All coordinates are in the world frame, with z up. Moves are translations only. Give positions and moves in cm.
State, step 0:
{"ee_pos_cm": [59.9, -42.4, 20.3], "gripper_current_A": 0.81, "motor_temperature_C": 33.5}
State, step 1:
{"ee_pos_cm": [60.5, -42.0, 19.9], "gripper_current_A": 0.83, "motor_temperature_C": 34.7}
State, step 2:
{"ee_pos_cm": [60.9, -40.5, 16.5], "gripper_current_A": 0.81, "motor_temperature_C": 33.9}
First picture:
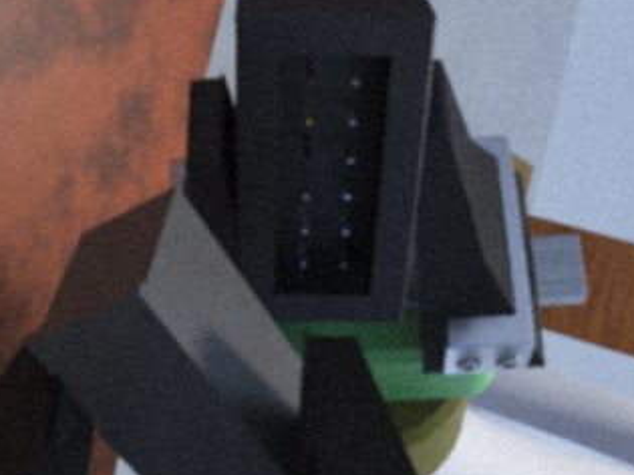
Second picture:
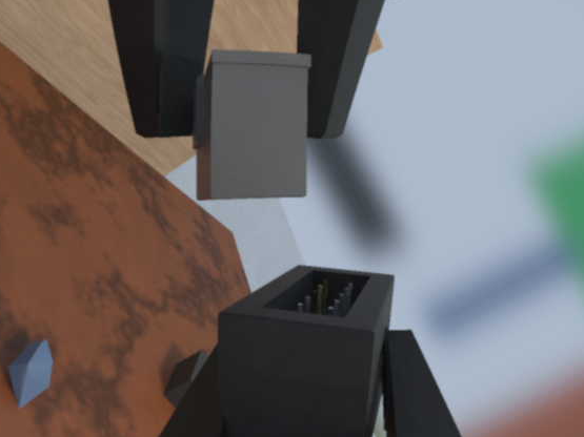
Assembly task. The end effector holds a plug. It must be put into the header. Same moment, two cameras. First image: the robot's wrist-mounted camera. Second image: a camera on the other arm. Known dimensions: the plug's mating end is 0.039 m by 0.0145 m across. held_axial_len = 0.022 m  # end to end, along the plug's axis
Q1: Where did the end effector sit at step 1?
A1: [60.5, -42.0, 19.9]
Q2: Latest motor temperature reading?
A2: 33.9 C
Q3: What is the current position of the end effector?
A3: [60.9, -40.5, 16.5]
